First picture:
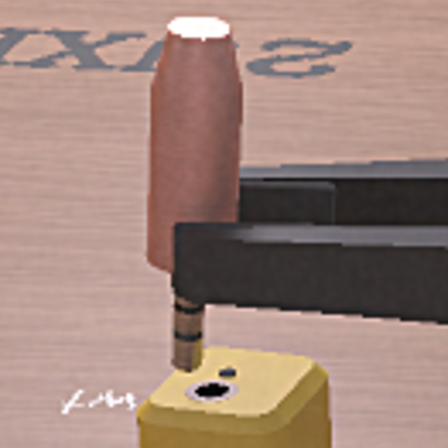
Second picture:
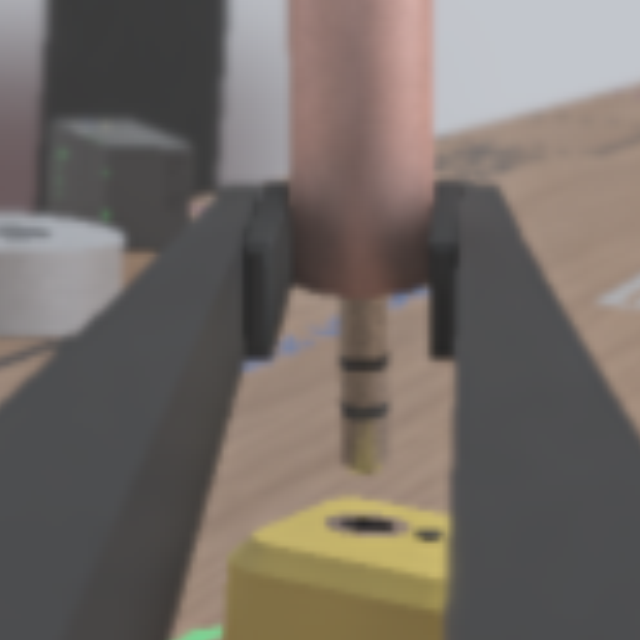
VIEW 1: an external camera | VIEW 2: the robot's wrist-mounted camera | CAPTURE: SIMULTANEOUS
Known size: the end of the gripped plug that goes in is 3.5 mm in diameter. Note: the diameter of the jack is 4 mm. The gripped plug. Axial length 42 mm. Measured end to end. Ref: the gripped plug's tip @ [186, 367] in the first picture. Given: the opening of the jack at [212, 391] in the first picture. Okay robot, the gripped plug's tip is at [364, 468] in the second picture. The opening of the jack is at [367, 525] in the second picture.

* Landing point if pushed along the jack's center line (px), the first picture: [188, 394]
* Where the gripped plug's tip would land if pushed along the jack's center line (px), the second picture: [361, 515]
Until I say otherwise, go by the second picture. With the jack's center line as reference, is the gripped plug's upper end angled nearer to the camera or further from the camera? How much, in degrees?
Nearer, 5°
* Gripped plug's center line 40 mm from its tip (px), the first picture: [199, 41]
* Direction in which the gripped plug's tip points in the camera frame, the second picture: [0.00, 0.97, 0.22]
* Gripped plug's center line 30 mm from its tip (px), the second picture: [360, 56]
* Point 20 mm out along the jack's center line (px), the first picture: [200, 230]
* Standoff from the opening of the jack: 0.0035 m
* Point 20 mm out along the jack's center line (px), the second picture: [386, 247]
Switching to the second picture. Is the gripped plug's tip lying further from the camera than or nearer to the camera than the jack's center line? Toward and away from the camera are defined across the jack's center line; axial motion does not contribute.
Further
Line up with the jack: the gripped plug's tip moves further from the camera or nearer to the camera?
Nearer
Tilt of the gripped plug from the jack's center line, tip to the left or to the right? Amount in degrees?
Right, 4°
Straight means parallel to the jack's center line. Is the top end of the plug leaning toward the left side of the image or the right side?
Left side
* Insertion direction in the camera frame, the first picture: [0.00, 0.91, 0.42]
